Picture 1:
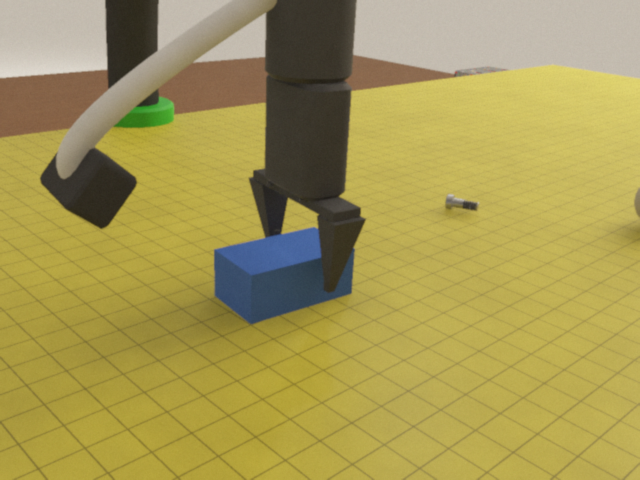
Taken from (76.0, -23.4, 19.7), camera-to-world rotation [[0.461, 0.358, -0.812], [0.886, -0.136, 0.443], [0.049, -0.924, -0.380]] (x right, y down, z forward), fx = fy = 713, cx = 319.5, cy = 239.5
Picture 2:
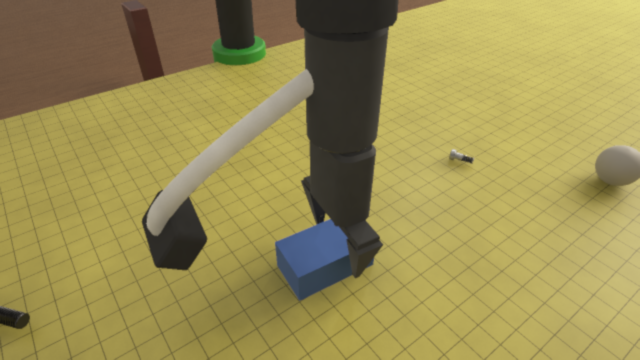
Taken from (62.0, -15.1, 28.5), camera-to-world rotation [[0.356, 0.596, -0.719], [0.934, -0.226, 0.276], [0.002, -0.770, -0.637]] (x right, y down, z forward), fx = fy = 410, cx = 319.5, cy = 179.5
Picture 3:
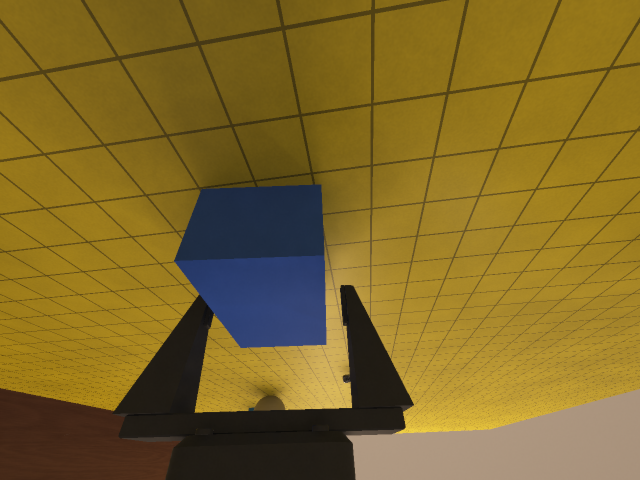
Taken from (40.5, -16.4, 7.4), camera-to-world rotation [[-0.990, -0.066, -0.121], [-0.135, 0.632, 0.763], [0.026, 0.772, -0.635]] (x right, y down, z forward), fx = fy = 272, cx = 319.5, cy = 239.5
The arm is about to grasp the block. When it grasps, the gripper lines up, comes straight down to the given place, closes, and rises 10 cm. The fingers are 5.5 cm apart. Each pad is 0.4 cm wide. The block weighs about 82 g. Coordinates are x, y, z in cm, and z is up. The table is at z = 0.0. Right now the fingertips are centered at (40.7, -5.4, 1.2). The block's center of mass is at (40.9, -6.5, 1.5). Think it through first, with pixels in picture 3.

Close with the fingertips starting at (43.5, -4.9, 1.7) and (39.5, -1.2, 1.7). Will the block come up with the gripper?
Open fingertips: (214, 299) and (299, 333)
Their height above the table: 1.7 cm
Way in: clear.
The fingers overlap it by 1.3 cm from their tips.
They meet a corner or a slope.
That's too steep for friction to hold.
Answer: No.
